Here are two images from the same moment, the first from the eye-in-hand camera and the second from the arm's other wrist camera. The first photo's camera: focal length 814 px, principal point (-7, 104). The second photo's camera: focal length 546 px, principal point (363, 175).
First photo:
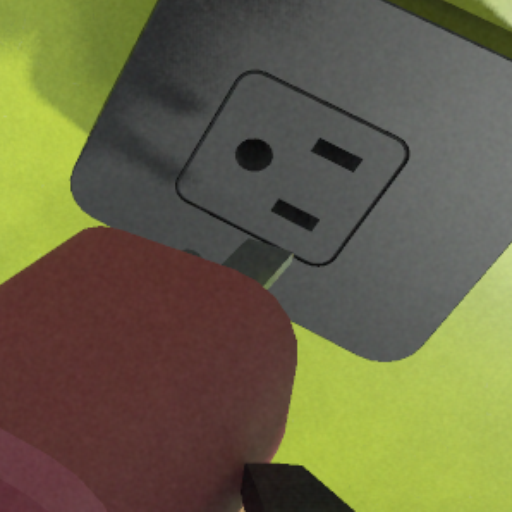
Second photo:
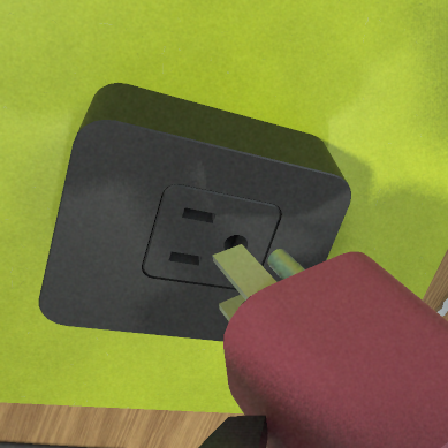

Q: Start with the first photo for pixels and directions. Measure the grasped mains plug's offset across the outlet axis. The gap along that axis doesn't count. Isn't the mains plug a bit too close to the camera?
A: No
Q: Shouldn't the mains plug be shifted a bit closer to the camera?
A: Yes
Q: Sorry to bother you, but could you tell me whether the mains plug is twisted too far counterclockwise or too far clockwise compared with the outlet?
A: Counterclockwise
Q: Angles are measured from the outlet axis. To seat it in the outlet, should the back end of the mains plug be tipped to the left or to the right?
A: right
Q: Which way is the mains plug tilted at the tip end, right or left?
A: Right
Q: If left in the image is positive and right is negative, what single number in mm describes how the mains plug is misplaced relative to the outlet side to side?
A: +8.6 mm
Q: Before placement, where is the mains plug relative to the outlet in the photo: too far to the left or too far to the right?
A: It's too far to the left.
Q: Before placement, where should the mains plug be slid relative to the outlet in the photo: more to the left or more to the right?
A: It should be slid more to the right.
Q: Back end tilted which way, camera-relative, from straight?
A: Toward the camera.
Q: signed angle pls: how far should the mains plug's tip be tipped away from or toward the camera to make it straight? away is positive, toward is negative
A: -6.3°
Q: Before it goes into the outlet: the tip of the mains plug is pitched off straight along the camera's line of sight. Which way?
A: Away from the lens
